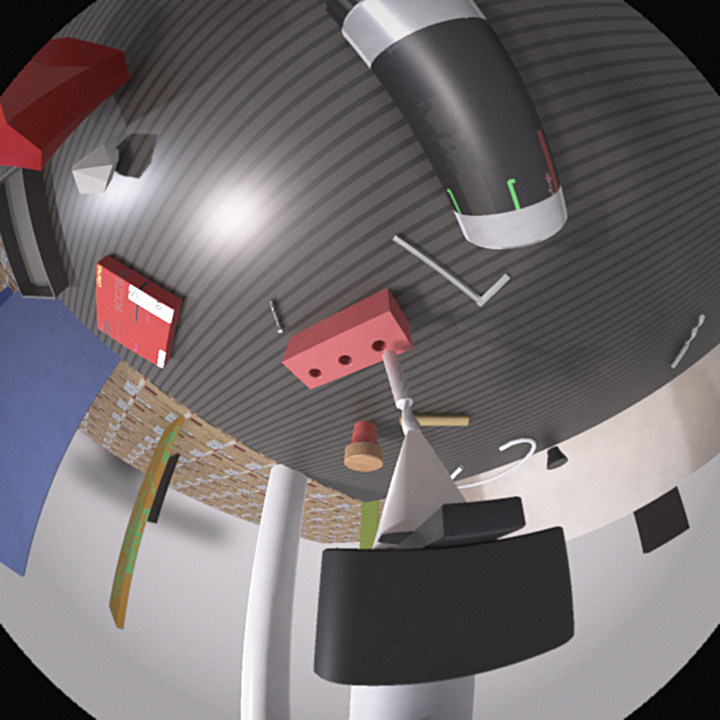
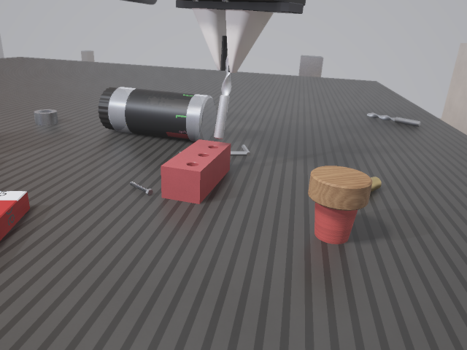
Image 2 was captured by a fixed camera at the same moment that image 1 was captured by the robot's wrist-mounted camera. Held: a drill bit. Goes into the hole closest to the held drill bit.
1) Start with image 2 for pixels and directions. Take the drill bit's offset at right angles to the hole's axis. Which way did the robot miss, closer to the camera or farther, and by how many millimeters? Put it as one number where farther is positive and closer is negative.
+3.5 mm
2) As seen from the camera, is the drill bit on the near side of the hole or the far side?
far
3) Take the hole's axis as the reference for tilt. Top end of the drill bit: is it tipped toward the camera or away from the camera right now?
away
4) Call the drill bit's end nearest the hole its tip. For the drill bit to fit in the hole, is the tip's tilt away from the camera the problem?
No
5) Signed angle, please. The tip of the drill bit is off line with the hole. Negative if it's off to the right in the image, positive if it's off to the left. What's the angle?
7.1°
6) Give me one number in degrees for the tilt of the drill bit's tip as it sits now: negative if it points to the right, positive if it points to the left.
+7.1°
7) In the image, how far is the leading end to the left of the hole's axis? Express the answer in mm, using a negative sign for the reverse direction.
-4.0
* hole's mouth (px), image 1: [379, 346]
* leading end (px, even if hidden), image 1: [389, 354]
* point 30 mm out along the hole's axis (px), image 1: [380, 386]
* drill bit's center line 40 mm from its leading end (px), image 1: [407, 412]
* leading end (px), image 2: [218, 138]
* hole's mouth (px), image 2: [213, 146]
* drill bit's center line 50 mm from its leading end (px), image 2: [228, 77]
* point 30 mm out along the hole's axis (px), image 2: [214, 111]
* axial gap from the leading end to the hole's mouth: 6.6 mm
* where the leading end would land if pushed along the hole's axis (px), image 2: [218, 145]
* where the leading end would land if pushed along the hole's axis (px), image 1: [388, 346]
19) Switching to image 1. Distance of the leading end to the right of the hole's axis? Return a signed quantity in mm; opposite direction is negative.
5.3
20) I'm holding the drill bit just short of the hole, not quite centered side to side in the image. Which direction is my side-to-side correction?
Leftward.
